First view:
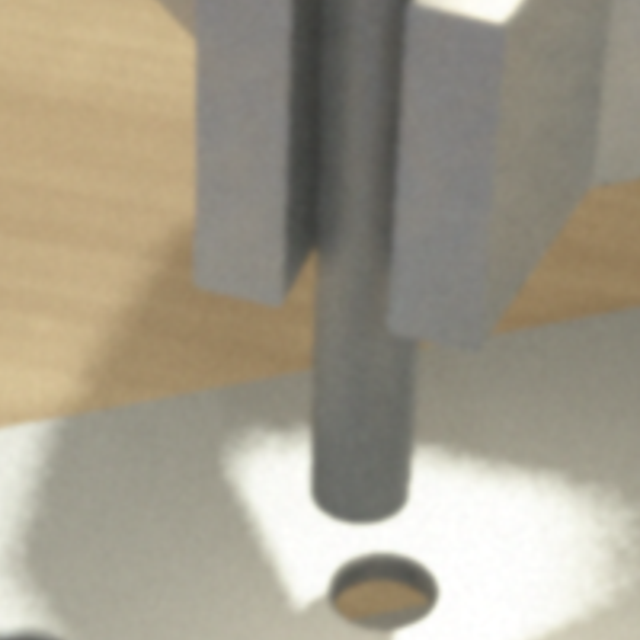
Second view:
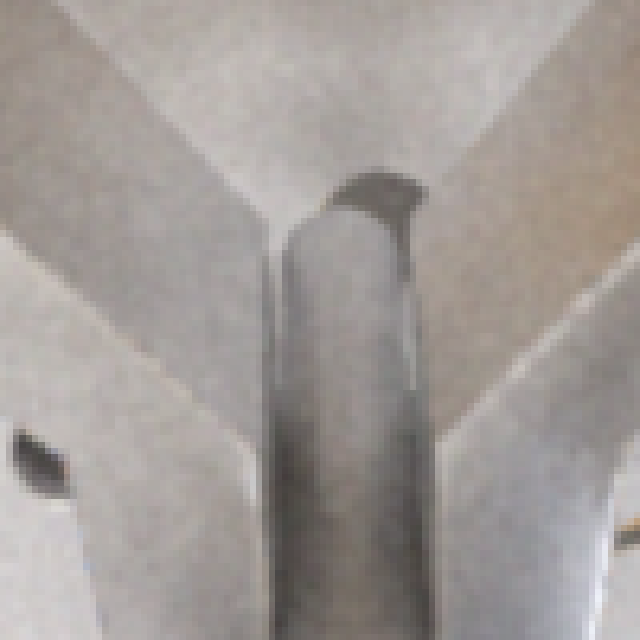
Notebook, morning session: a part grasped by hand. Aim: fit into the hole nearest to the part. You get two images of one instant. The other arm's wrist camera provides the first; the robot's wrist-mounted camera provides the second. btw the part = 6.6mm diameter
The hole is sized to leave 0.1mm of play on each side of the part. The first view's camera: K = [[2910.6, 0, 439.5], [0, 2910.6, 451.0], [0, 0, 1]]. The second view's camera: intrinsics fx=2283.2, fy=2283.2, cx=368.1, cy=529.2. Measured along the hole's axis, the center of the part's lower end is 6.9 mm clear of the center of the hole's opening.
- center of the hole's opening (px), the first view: (383, 590)
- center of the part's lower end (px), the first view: (360, 491)
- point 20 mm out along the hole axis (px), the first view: (396, 358)
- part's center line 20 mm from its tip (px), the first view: (370, 247)
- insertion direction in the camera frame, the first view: [-0.05, 0.74, 0.67]
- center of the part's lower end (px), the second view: (340, 262)
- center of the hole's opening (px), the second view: (379, 230)
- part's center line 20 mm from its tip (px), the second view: (346, 442)
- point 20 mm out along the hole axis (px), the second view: (390, 396)
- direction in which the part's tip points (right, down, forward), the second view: [-0.03, -0.54, 0.84]
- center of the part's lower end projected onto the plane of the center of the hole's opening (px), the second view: (338, 210)
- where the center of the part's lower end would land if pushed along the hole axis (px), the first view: (356, 567)

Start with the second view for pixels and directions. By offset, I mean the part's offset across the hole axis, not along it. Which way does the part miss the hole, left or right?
left

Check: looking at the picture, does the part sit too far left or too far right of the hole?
Too far left

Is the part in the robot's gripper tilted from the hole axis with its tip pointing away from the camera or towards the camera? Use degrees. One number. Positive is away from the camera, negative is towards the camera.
0

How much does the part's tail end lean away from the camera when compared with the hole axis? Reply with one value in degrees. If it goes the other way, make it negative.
0

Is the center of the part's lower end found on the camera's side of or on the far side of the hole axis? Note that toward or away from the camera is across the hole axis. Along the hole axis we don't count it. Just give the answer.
camera's side

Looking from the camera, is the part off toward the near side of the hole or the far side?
Near side
